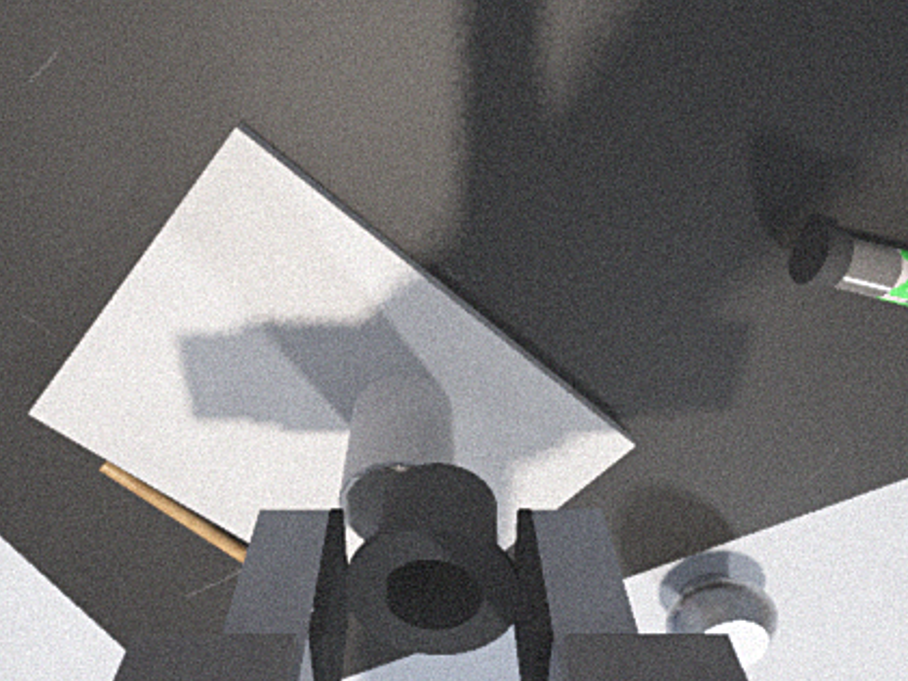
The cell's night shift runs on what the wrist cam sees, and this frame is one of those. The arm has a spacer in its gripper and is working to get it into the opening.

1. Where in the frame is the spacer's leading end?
[440, 508]
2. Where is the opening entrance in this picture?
[399, 510]
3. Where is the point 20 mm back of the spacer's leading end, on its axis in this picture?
[432, 588]
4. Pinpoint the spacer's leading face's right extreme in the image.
[497, 512]
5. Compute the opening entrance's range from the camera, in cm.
15.3 cm
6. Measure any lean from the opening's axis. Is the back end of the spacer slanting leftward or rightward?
It slants leftward.
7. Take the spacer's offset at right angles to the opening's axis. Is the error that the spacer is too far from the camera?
No
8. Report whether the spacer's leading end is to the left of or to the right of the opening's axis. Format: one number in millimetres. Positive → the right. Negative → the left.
8.2
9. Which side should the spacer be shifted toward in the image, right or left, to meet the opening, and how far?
Left, 8.2 mm
